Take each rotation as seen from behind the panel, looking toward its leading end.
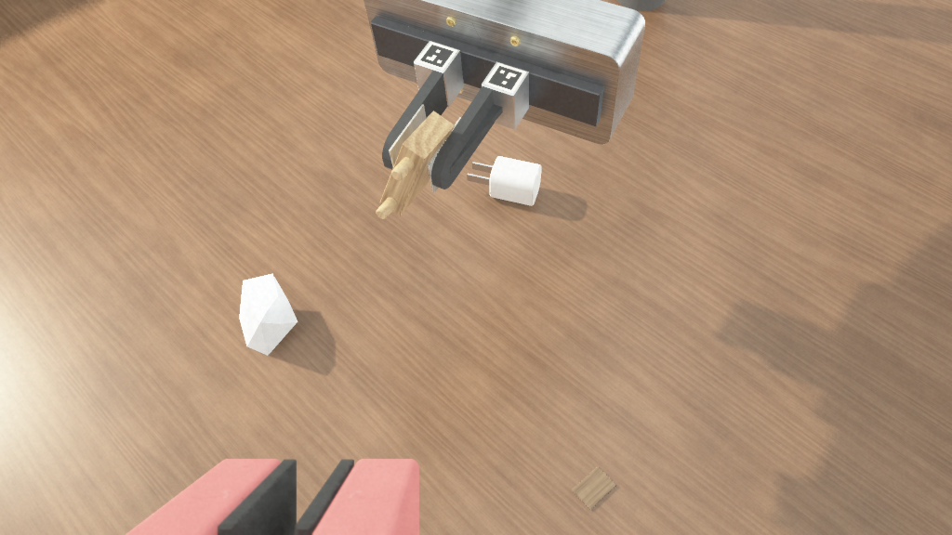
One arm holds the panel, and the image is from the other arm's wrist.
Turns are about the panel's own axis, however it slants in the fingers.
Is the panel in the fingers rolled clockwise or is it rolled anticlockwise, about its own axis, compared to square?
anticlockwise
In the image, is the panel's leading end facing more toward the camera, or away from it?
toward
